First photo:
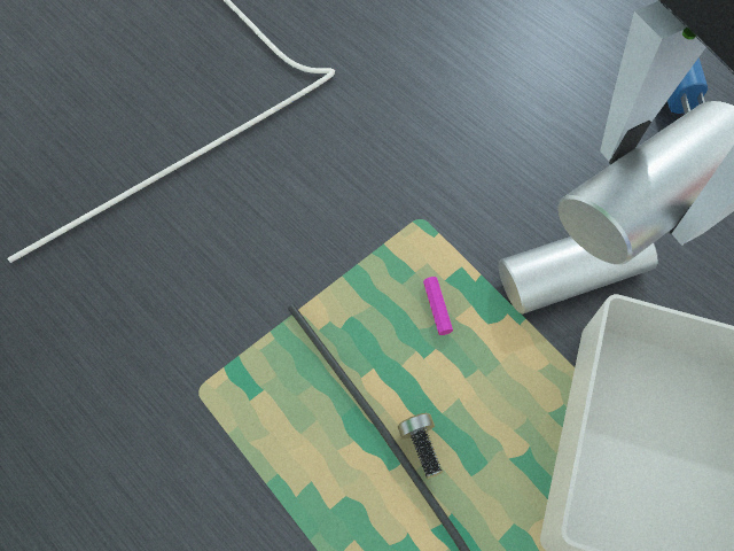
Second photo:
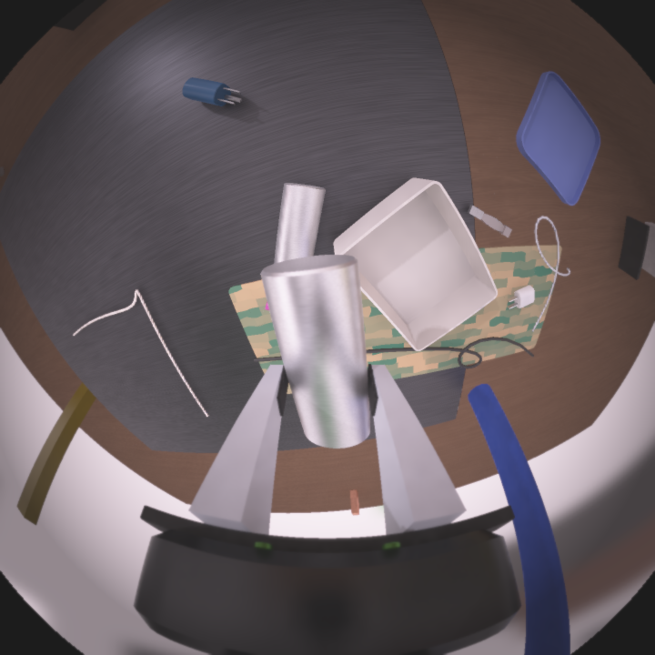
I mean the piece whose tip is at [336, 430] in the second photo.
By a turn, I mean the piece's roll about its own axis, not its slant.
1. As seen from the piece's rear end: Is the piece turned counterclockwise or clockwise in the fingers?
clockwise
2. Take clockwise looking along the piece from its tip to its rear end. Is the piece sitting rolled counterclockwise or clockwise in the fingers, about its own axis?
counterclockwise
